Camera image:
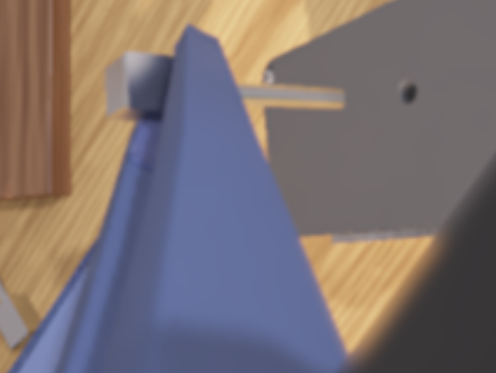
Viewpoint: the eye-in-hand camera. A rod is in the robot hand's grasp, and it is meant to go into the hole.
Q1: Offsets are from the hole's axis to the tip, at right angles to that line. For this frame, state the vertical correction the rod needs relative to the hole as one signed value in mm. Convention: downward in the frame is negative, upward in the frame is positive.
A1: +2.4 mm

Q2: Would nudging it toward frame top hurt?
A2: No

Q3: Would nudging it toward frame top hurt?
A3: No

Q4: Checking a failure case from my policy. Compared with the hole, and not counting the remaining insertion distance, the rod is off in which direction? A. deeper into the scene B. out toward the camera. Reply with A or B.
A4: B
